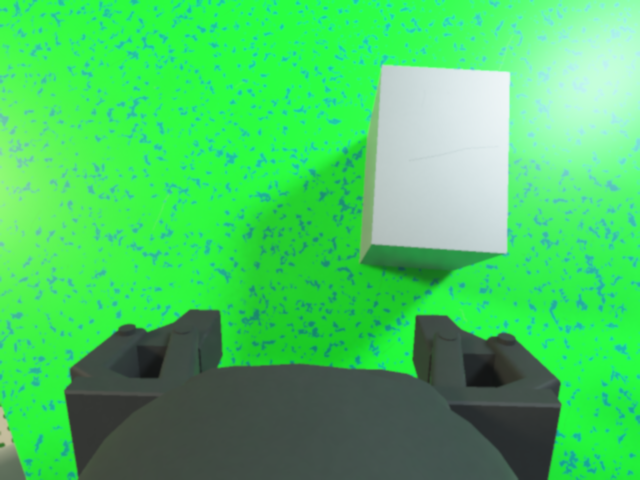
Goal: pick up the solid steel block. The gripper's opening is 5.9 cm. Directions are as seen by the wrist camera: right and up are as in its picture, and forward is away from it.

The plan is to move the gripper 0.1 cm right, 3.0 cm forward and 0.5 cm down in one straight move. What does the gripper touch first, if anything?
Nothing

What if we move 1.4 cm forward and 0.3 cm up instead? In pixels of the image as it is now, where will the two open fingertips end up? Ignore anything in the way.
(230, 315) and (405, 319)

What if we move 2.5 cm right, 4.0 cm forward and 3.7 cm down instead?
(306, 409) and (457, 413)

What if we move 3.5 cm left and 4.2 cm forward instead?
(154, 312) and (302, 316)

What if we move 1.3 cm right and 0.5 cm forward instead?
(266, 331) and (453, 335)
